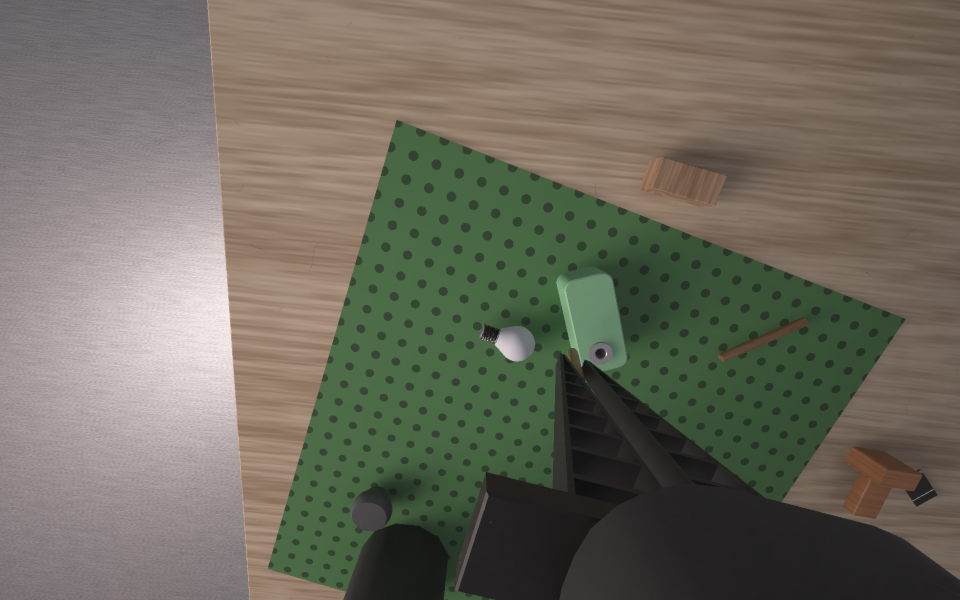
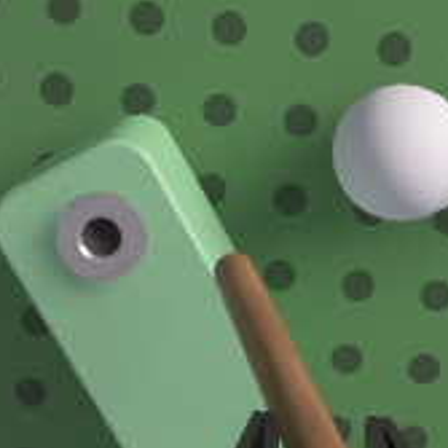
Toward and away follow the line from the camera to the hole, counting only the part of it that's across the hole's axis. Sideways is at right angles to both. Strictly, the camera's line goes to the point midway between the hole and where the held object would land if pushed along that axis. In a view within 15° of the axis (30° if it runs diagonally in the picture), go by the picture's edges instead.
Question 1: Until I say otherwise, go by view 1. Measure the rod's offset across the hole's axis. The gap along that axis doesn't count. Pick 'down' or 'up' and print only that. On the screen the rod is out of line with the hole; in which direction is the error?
up

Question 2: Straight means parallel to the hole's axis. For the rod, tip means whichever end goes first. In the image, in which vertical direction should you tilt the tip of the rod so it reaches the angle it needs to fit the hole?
Up

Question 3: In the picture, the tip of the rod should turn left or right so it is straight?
left

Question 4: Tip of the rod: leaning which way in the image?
Right

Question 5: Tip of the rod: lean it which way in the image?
Left

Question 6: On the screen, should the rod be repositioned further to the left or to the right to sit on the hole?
It should be repositioned further to the right.

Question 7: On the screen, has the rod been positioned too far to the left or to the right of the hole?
It has been positioned too far to the left.

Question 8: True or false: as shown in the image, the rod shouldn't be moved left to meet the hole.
True
